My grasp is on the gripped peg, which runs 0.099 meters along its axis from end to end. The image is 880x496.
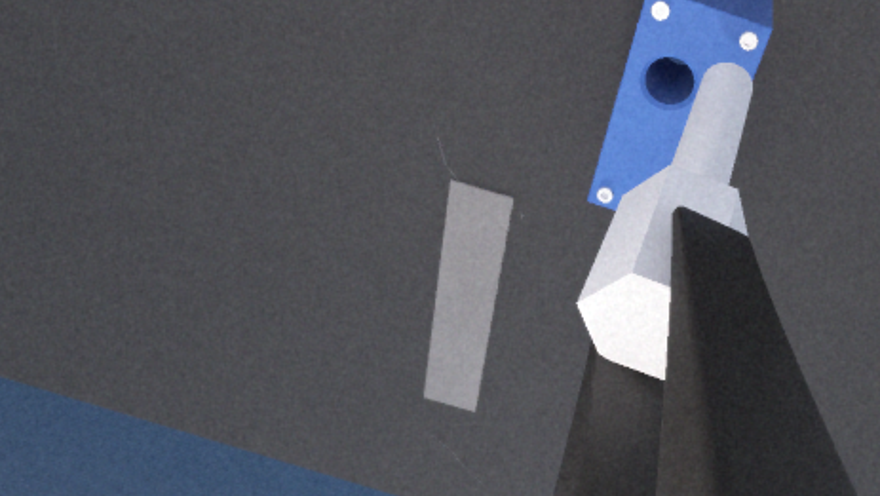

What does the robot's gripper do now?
Swing the gripped peg's back end 3° right and 11° towards the camera, pivoting on its leading end. Move the gripped peg 17 mm left and 8 mm away from the camera. Then slide it straight in.
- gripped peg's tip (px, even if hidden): (728, 82)
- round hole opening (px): (669, 82)
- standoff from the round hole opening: 9 mm
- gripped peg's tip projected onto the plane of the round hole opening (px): (729, 73)
